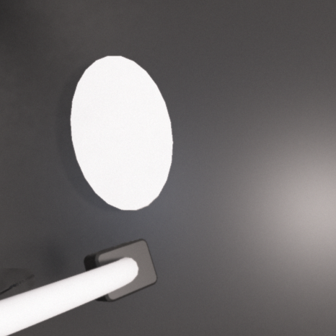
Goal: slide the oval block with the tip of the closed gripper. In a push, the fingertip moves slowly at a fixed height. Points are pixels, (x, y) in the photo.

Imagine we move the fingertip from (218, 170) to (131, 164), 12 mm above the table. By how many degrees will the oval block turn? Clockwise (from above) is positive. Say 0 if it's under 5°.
19
